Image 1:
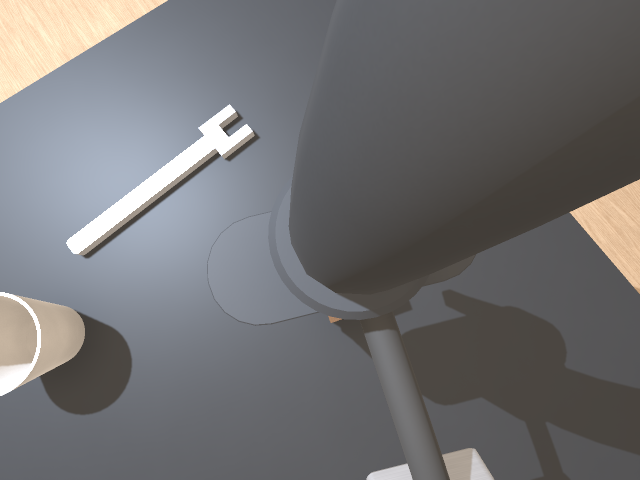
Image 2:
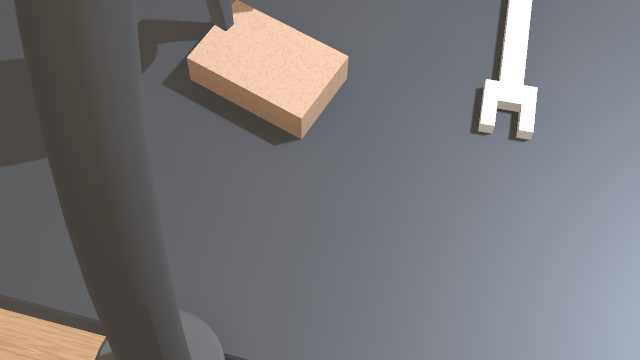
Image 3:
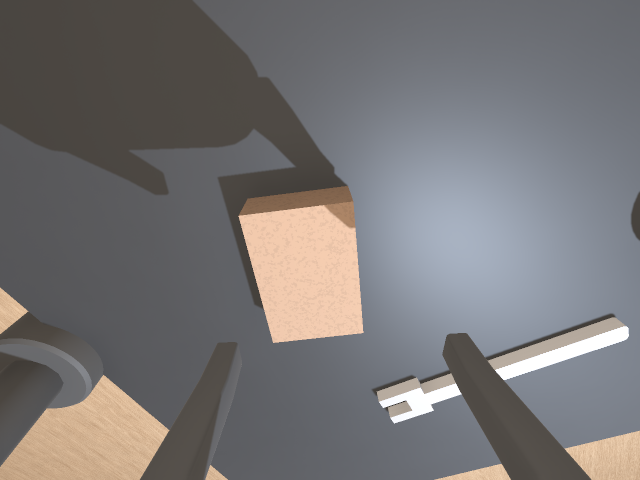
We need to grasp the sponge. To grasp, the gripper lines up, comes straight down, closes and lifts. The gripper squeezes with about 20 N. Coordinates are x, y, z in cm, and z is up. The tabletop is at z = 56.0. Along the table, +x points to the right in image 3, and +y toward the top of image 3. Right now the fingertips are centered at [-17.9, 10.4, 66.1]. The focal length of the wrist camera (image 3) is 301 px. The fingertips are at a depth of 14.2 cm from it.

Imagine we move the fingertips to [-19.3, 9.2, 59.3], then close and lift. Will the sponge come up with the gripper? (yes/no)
no

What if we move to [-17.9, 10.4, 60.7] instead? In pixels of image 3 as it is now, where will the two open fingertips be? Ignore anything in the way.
[258, 284] and [410, 278]

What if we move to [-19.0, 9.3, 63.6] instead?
[230, 332] and [402, 325]
